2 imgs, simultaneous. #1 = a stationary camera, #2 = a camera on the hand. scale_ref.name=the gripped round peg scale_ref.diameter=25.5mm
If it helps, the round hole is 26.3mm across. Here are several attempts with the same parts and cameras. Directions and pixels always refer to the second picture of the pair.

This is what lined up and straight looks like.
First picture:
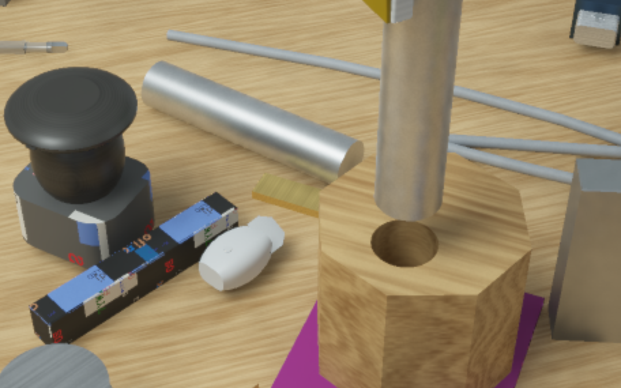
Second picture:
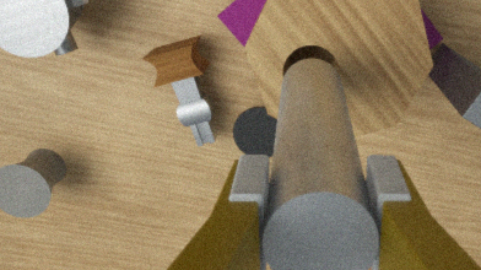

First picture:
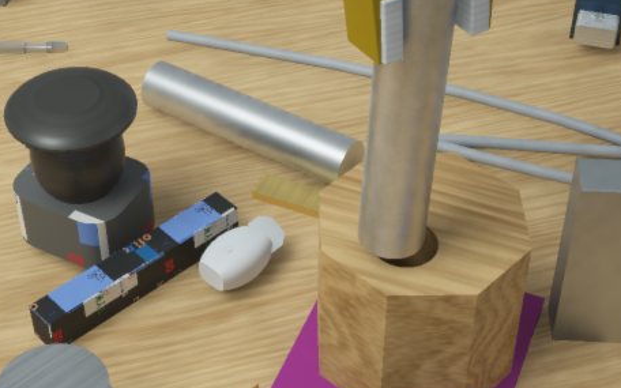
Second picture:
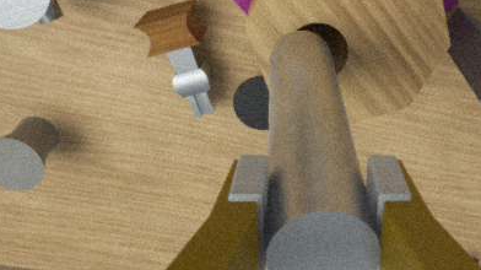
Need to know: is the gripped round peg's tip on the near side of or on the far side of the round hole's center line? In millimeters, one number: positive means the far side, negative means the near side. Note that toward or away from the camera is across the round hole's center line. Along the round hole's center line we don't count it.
0
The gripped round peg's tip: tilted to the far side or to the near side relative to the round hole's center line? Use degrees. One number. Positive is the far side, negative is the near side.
0

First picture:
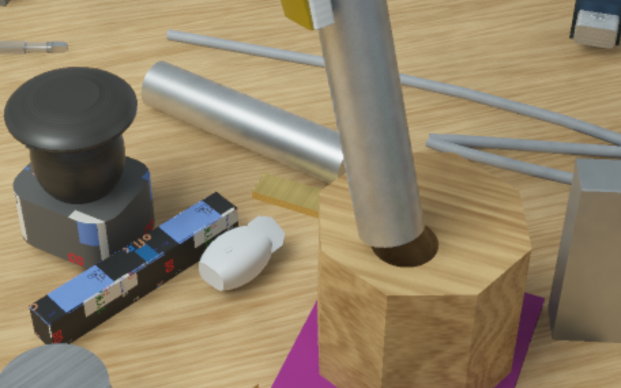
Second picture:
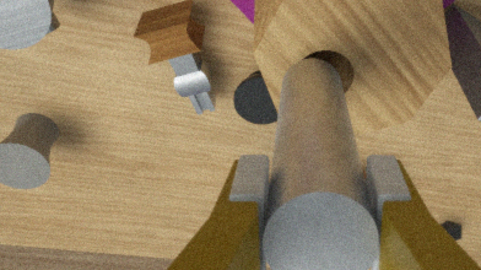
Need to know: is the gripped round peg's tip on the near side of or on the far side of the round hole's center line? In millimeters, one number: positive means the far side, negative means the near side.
-2
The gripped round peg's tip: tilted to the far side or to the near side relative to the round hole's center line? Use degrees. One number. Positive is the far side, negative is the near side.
+17
